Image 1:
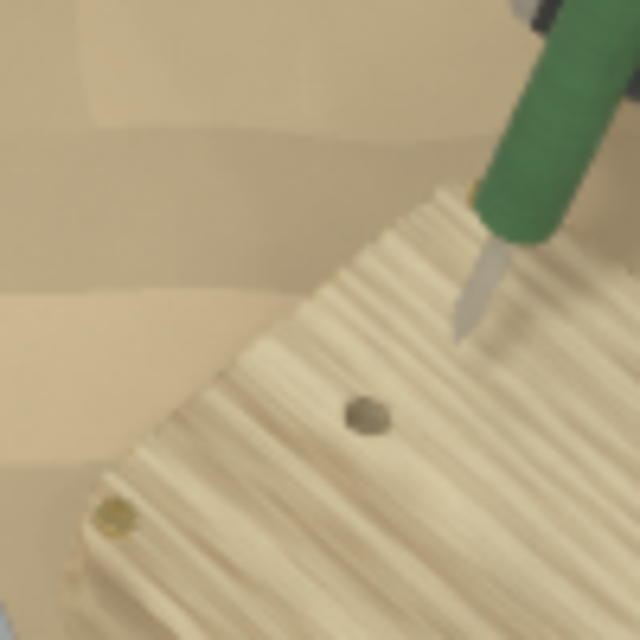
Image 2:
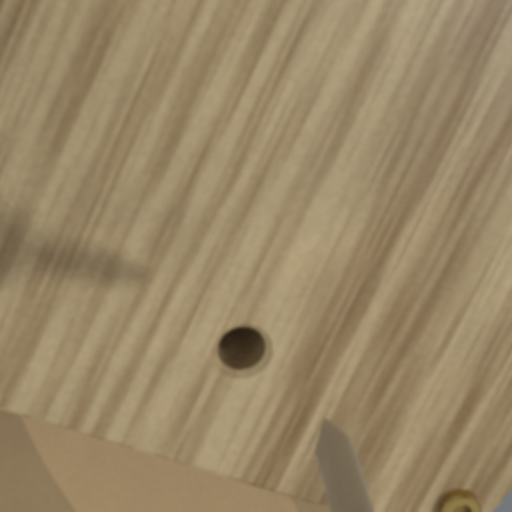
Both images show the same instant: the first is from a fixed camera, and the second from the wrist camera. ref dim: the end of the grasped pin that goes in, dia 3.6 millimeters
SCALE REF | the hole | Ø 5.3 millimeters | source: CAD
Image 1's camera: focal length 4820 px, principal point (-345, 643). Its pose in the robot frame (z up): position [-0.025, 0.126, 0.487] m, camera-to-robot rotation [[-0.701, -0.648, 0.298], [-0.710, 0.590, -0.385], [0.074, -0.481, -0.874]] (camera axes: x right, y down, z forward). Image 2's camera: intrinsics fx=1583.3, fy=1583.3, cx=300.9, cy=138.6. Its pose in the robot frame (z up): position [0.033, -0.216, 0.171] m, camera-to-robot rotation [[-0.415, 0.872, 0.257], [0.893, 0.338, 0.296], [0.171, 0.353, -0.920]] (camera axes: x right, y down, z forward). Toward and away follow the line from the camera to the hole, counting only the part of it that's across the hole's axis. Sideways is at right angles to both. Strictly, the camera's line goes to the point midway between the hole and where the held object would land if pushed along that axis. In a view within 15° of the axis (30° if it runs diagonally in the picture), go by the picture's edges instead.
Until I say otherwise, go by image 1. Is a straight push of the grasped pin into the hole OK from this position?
No. Tilt the grasped pin's back end 3° toward the camera, pivoting on its leading end. Shift the grasped pin 6.1 mm left and 4.2 mm away from the camera. Then push it straight in.
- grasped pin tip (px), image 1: (455, 342)
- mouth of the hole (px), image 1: (368, 413)
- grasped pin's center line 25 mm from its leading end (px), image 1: (517, 211)
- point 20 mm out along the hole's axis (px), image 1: (404, 320)
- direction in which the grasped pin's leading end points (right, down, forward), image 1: [-0.12, 0.50, 0.86]
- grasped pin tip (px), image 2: (325, 421)
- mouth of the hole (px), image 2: (242, 351)
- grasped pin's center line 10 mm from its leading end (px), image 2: (342, 477)
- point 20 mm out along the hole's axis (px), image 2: (270, 449)
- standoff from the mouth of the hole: 25.4 mm
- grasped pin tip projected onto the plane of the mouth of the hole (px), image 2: (282, 299)
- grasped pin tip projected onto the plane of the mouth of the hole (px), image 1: (406, 460)
